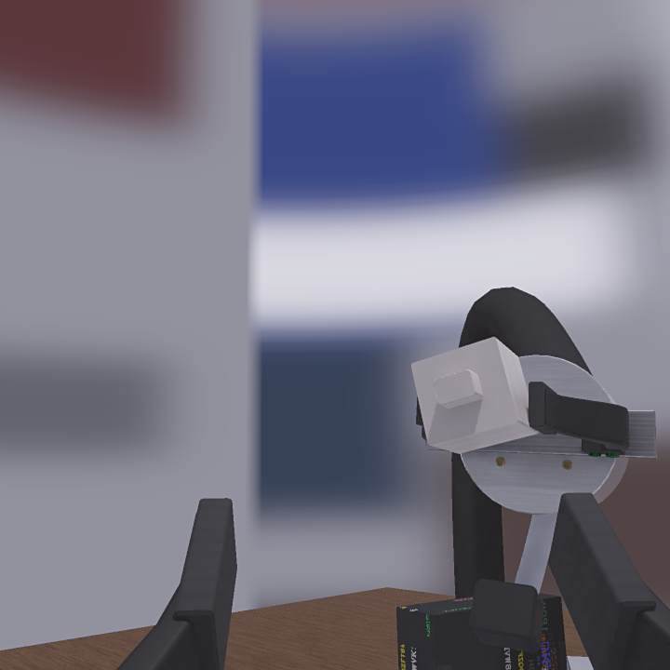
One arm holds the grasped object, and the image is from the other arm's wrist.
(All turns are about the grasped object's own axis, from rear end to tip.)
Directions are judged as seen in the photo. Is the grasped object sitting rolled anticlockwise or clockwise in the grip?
anticlockwise
